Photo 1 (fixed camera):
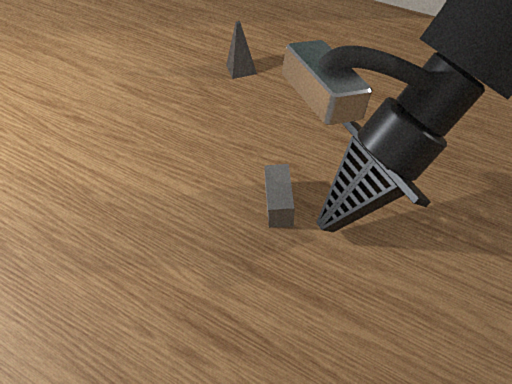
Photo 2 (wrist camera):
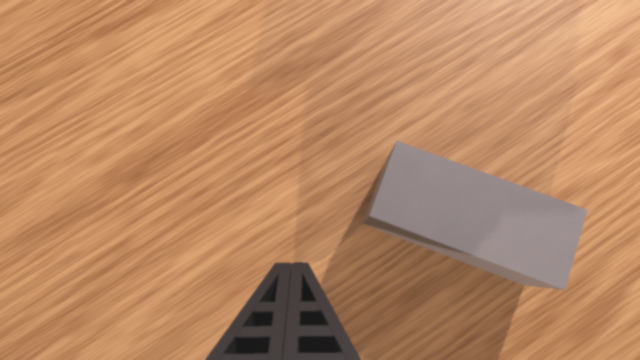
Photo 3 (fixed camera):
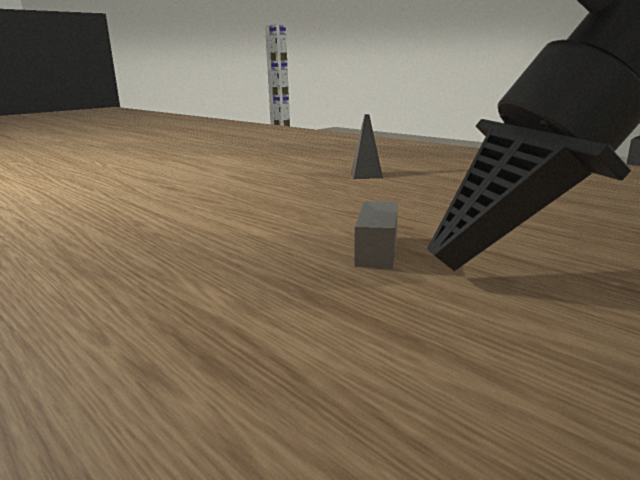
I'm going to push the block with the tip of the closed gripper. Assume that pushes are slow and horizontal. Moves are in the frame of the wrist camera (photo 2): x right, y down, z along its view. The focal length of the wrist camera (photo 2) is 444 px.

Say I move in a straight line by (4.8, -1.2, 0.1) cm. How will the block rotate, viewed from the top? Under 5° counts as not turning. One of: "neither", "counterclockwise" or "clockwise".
neither

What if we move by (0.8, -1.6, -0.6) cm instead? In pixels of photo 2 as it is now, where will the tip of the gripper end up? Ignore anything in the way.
(320, 230)

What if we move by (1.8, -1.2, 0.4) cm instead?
(356, 237)

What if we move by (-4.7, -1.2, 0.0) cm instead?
(127, 240)
